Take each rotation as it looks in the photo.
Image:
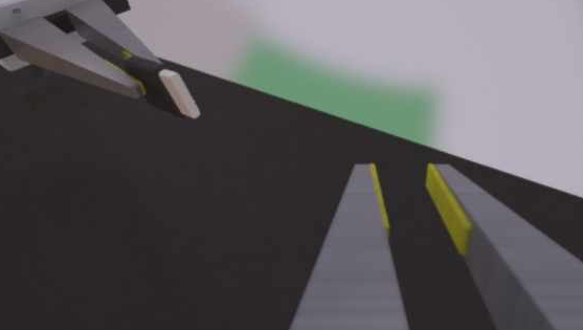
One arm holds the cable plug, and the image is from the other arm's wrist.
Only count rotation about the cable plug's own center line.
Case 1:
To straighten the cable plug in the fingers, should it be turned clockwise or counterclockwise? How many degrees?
3° clockwise
